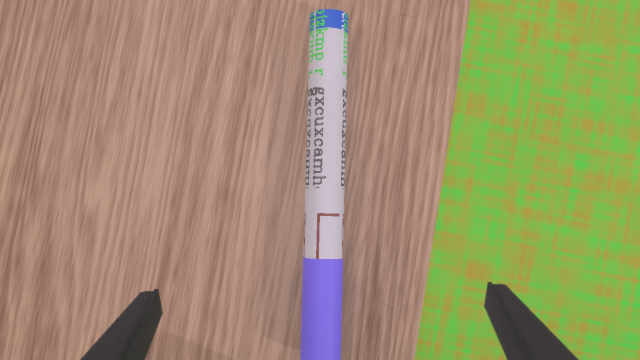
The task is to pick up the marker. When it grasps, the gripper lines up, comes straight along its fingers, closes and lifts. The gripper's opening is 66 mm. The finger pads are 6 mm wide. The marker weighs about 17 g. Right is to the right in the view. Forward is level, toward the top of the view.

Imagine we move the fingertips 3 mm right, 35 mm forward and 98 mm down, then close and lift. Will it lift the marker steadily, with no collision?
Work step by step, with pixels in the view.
Open fingertips: (244, 170) and (414, 167)
Their height above the table: 19 mm
Way in: clear.
Between the pads: nothing. They close 2 mm short of it.
Answer: No
